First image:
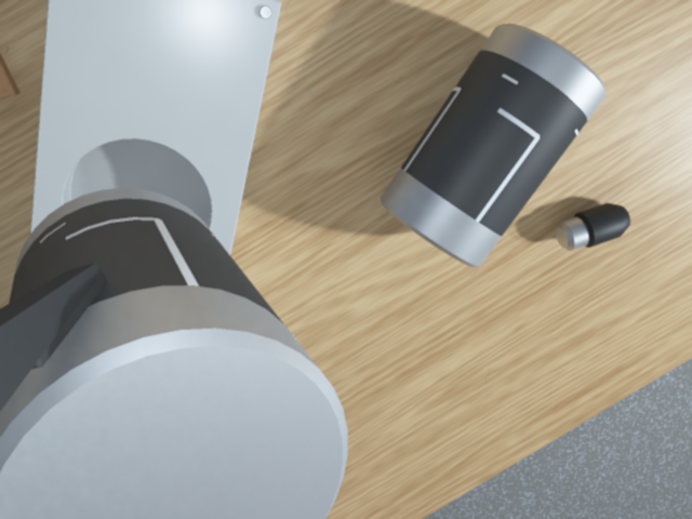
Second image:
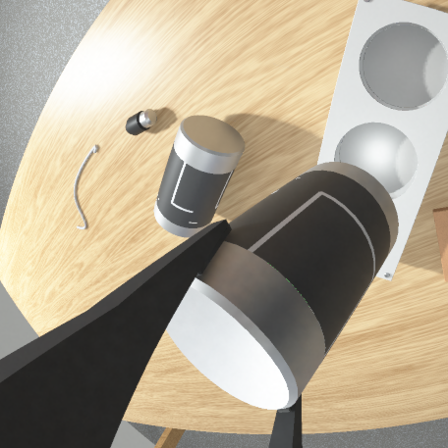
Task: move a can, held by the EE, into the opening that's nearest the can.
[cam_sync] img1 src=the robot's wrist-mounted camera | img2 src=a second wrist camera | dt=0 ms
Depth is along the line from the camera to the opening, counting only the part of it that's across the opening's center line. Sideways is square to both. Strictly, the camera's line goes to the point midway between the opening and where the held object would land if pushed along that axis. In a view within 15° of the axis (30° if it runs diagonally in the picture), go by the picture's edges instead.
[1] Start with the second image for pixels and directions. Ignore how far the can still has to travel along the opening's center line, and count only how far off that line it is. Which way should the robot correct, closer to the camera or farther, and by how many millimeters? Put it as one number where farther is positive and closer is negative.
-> -4.6 mm
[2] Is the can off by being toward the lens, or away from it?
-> Away from the lens, 4.6 mm.
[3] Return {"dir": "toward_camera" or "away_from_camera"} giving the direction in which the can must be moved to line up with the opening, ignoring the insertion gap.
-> {"dir": "toward_camera"}
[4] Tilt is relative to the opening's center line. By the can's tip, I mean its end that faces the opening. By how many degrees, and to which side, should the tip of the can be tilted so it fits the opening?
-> 10.5° to the left
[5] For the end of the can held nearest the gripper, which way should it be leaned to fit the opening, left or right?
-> right
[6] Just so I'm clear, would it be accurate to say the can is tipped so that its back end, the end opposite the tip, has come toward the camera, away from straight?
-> No
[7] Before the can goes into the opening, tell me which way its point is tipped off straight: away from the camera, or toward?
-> Toward
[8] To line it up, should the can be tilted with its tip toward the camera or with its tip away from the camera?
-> Tilt it 6.8° with its tip away from the camera.
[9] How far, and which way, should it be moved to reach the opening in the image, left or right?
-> 3.2 mm right
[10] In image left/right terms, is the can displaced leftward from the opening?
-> Yes
